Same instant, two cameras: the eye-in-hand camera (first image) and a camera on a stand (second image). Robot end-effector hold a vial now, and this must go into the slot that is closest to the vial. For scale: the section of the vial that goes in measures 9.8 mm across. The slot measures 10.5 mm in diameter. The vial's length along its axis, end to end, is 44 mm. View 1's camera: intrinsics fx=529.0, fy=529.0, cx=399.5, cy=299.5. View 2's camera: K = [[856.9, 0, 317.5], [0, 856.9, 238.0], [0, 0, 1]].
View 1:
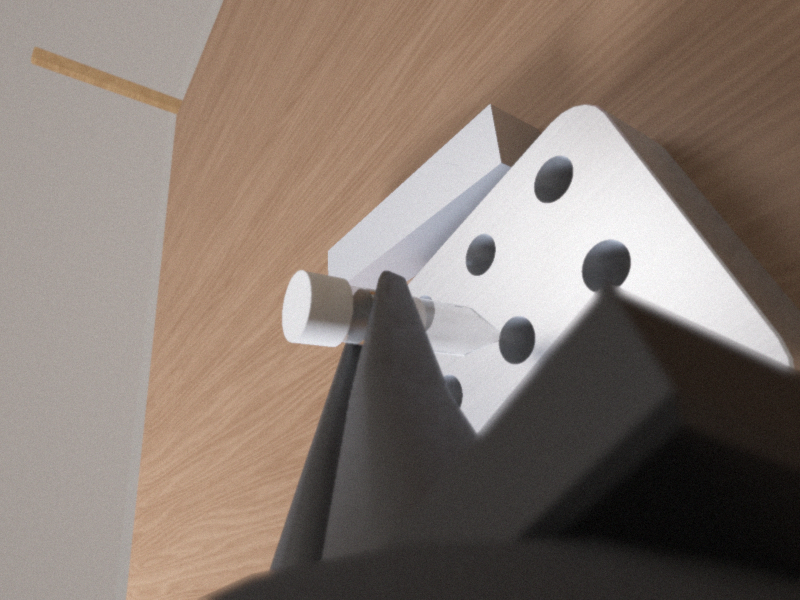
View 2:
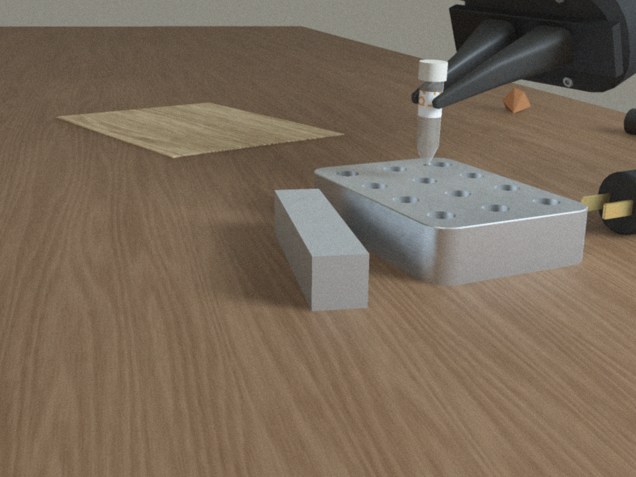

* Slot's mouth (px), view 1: (516, 340)
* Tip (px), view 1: (496, 335)
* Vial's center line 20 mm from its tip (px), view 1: (417, 324)
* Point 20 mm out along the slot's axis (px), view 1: (444, 326)
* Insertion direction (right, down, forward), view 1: [0.81, 0.17, 0.55]
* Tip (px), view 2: (425, 165)
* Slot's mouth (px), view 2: (424, 180)
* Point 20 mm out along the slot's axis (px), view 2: (427, 134)
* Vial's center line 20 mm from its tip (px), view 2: (429, 118)
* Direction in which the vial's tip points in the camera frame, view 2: [-0.03, 0.94, 0.33]
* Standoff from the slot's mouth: 6.7 mm
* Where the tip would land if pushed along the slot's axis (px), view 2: (424, 180)
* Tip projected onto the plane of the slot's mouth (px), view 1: (519, 340)
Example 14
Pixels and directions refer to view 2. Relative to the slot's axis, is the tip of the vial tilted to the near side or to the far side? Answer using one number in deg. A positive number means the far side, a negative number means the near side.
2
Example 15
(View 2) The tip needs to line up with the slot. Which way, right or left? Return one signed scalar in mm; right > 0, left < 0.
0.0
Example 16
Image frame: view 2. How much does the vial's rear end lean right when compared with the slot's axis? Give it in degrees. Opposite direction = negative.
1
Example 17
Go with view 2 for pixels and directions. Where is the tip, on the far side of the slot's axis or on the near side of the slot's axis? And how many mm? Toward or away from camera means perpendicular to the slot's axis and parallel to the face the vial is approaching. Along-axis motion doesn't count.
0.8 mm to the far side
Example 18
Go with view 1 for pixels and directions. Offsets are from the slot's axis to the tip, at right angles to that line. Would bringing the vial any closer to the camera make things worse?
Yes
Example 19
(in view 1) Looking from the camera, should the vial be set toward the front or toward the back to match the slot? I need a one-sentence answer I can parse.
It should be set toward the back.
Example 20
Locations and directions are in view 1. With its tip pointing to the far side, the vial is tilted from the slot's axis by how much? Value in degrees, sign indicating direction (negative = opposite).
-2
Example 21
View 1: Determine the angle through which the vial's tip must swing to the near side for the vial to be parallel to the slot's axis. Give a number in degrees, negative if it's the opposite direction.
-2
